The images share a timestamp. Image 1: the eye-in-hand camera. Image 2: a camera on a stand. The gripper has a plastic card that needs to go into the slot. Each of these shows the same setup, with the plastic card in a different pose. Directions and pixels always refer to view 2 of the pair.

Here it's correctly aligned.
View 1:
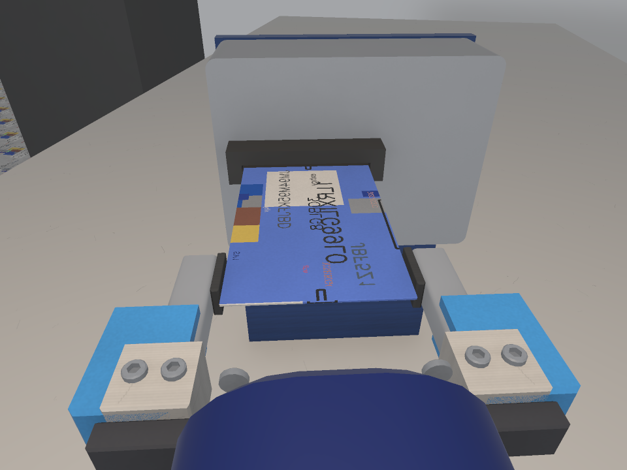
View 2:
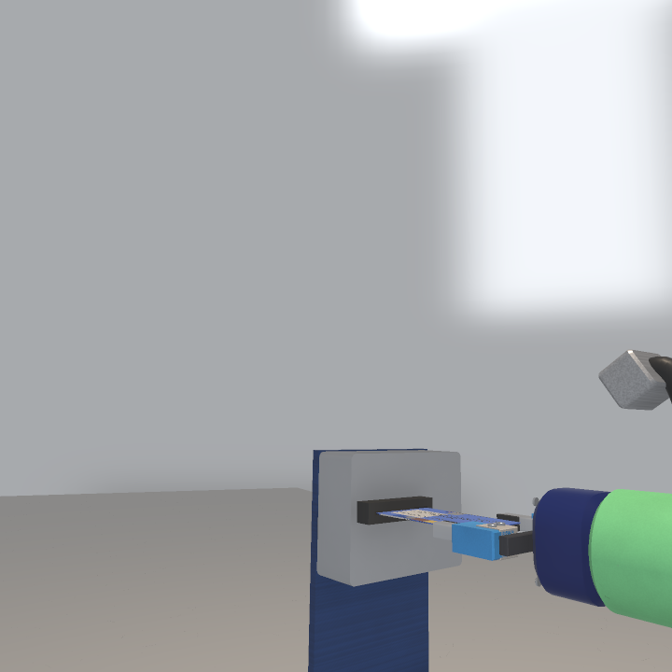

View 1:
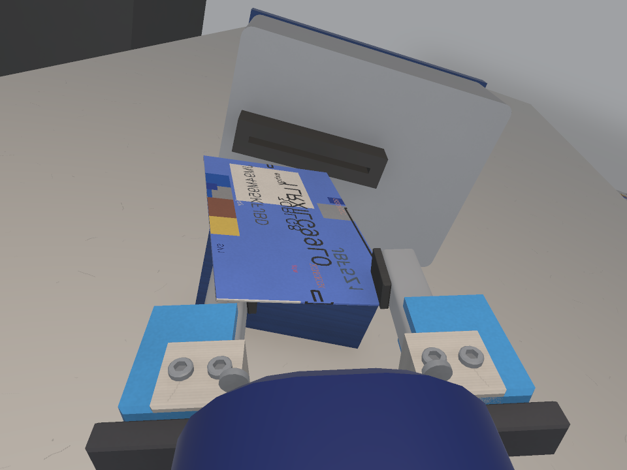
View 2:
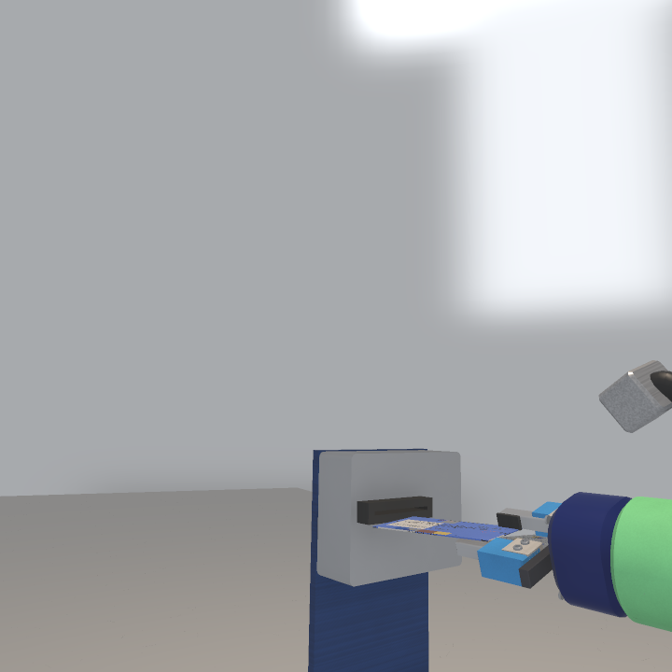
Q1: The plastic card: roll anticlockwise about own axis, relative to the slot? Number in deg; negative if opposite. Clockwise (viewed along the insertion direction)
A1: 1
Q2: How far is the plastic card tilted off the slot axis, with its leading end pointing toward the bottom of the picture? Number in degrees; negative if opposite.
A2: 4
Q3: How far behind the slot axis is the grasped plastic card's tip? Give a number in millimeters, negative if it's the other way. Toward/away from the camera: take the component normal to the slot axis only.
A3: -16.2
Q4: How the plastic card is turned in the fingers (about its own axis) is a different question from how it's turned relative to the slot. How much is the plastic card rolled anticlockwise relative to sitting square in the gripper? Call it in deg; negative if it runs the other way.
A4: -15
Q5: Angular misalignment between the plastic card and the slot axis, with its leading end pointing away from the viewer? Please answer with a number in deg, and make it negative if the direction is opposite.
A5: -12
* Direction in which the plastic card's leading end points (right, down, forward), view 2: [-0.78, 0.10, 0.62]
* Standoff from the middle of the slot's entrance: 9.4 mm

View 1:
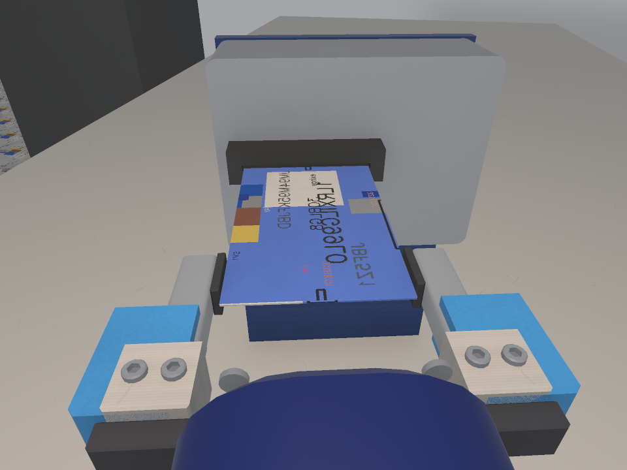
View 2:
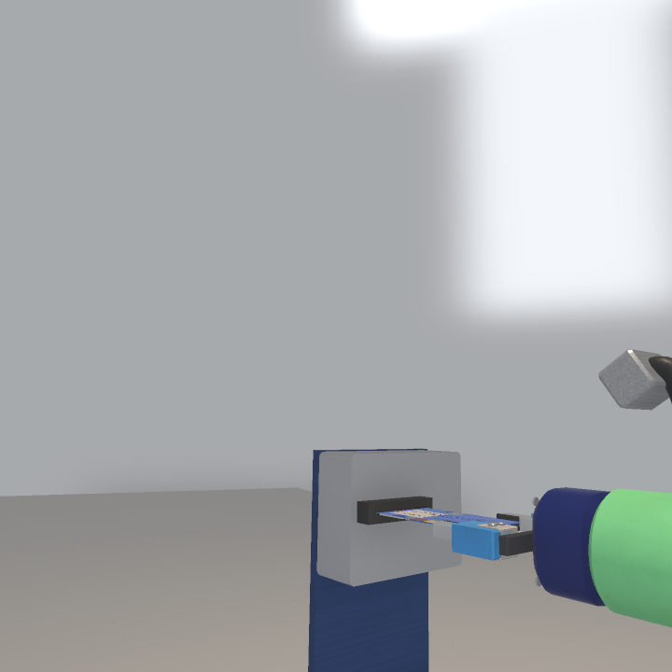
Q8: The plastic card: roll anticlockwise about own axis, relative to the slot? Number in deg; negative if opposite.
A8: 0
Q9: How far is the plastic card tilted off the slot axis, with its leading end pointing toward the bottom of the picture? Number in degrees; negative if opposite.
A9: 0
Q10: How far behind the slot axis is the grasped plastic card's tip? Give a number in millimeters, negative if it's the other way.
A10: -0.1
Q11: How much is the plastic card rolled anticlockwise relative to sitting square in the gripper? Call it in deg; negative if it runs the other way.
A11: 0
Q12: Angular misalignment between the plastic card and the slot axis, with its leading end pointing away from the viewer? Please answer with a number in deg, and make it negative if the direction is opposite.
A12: 0
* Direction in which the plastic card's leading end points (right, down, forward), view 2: [-0.62, 0.11, 0.77]
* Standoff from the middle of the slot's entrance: 0.2 mm
